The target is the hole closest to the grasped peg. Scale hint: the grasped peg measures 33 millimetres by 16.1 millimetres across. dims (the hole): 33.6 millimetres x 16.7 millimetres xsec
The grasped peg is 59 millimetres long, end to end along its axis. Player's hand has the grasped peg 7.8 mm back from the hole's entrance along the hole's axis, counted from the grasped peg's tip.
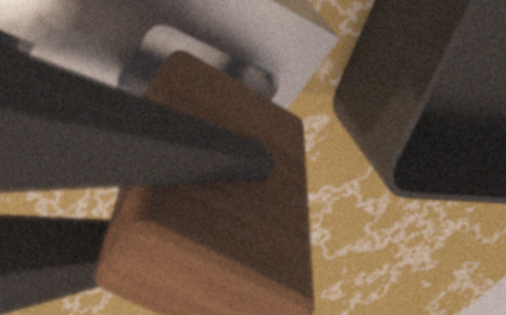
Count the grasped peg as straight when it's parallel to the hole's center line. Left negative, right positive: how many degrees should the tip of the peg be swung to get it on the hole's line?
-16.8°

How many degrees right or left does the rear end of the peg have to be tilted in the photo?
16.8° right.

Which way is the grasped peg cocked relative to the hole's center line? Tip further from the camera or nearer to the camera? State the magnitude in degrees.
Further, 12.9°

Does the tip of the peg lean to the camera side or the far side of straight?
It leans to the far side, by 12.9°.

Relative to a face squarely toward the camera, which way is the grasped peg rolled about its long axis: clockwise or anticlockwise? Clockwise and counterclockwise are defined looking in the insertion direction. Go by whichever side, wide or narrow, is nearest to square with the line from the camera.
Clockwise

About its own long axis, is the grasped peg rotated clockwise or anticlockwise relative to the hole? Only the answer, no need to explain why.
Anticlockwise

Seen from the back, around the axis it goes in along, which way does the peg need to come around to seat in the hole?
Clockwise

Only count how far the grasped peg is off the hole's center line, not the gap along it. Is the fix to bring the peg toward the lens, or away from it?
Toward the lens, 3.1 mm.

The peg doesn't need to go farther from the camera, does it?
No, it doesn't.
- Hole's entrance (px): (201, 84)
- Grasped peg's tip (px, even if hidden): (224, 110)
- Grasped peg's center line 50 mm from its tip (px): (210, 262)
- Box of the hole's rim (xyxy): [115, 22, 280, 137]
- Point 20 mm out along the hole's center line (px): (230, 137)
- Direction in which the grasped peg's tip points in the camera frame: [-0.03, -0.60, 0.80]
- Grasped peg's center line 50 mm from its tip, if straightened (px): (314, 269)
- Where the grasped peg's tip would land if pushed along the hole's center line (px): (214, 90)
